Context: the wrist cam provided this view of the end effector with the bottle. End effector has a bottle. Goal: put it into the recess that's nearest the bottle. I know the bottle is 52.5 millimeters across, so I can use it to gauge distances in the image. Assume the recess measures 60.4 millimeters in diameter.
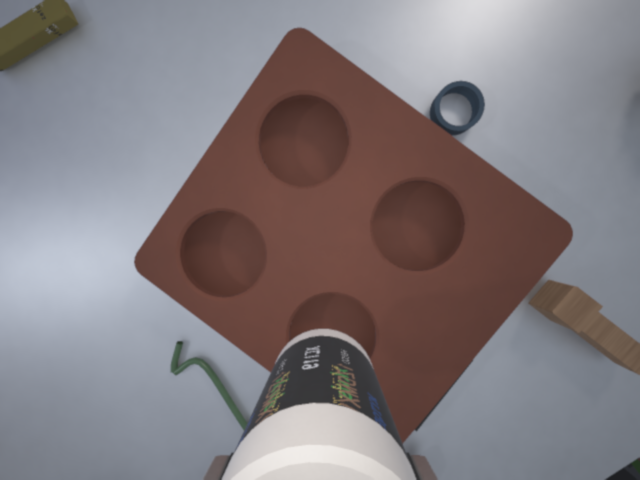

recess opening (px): [332, 338]
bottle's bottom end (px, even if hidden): [323, 378]
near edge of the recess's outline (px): [334, 294]
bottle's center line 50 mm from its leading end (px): [321, 451]
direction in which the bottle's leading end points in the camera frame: [0.03, 0.04, 1.00]
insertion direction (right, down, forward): [0.05, -0.06, 1.00]
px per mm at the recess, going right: 1.5
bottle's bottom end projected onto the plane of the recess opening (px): [325, 342]
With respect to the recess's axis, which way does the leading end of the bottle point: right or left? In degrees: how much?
left, 1.1°
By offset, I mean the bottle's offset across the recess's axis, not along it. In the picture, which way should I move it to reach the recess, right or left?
right
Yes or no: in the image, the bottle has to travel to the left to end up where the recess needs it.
No
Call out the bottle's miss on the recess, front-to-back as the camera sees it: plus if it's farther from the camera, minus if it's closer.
+2.9 mm
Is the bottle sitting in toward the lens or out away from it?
out
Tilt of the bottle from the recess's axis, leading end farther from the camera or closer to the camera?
farther
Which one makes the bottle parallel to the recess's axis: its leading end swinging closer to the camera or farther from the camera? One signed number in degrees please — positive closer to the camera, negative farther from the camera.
+5.5
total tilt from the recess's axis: 5.6°
